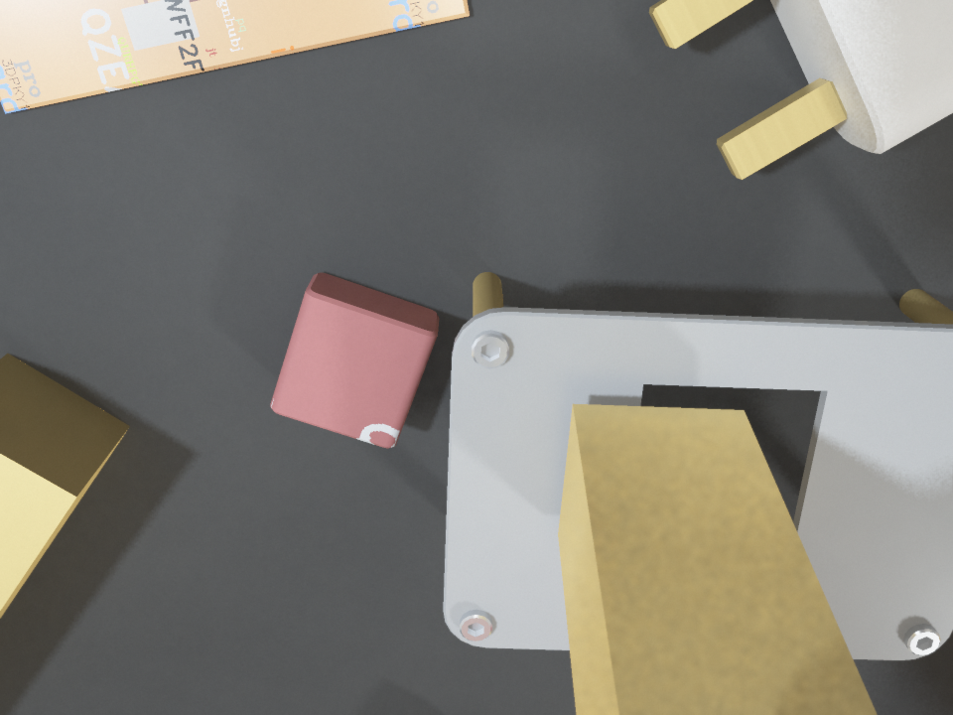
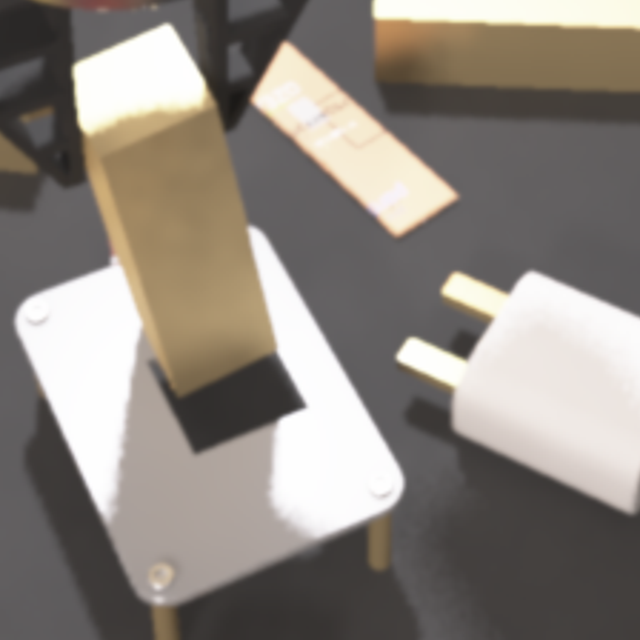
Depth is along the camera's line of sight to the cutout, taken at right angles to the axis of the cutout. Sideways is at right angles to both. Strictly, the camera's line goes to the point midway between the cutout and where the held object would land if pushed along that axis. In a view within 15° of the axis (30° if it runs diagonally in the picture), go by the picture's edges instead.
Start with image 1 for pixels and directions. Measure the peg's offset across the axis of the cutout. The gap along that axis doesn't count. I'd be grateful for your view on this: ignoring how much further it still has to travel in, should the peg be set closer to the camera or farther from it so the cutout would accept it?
farther
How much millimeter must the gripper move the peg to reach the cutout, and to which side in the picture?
10.7 mm to the right
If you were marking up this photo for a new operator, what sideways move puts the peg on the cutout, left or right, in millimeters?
Right, 10.7 mm
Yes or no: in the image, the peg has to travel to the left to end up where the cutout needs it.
No
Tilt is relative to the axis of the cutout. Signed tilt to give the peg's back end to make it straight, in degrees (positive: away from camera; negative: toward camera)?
-7°
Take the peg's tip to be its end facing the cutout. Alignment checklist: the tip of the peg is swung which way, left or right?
right
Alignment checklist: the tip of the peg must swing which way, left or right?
left
